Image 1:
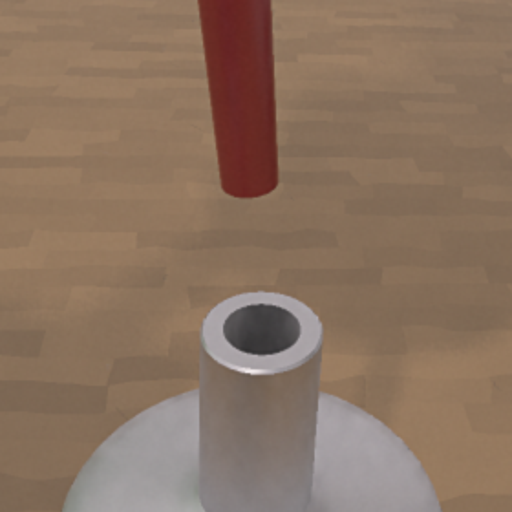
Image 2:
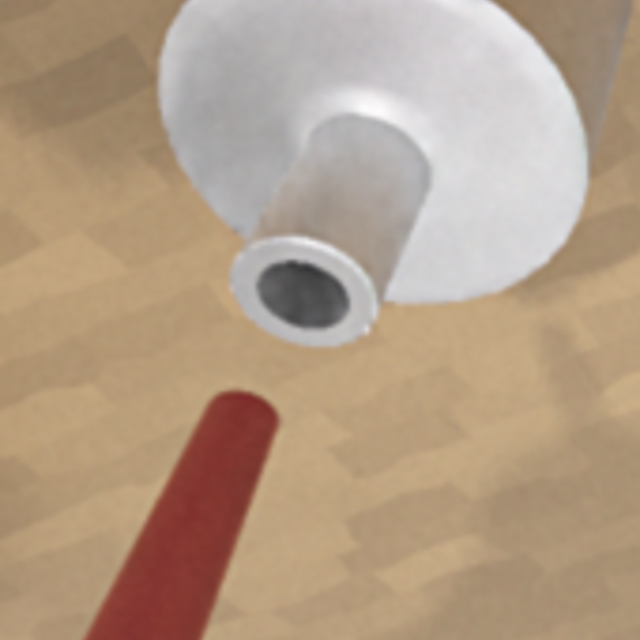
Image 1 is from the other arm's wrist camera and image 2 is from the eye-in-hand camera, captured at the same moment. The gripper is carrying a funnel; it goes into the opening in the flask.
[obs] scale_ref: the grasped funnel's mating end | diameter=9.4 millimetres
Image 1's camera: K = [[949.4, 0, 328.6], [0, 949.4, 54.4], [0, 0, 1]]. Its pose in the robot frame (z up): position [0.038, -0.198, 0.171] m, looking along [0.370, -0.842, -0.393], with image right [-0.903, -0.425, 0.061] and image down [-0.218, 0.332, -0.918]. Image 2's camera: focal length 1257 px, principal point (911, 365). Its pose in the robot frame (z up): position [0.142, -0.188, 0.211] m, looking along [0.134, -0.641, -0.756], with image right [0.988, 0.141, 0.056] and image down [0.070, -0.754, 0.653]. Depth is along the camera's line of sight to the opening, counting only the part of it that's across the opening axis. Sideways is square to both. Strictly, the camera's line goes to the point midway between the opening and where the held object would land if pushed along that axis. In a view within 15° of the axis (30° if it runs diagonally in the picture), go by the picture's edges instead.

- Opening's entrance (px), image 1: (262, 328)
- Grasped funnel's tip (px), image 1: (249, 182)
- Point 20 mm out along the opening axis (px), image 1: (267, 207)
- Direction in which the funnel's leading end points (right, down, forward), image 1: [0.04, 0.91, 0.42]
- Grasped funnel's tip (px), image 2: (242, 417)
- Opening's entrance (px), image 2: (303, 295)
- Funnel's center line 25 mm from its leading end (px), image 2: (168, 586)
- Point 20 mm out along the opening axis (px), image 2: (249, 403)
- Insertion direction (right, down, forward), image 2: [-0.06, -0.65, 0.76]
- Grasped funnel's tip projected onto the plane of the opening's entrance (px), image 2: (311, 280)
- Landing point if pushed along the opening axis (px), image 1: (244, 335)
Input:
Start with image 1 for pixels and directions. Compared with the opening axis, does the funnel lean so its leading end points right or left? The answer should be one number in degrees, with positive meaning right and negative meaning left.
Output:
6
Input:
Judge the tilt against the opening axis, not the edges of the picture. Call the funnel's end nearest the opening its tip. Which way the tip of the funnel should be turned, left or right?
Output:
It should be turned to the left.
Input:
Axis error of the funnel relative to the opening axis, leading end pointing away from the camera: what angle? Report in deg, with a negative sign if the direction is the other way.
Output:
2
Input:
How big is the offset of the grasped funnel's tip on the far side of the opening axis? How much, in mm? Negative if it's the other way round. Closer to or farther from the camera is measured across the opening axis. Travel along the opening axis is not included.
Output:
-2
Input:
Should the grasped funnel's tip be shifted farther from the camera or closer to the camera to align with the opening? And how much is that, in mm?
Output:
Farther, 2 mm
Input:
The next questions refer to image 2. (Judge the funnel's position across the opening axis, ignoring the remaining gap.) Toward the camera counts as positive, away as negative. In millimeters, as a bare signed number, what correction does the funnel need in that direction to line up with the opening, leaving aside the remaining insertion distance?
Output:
-3
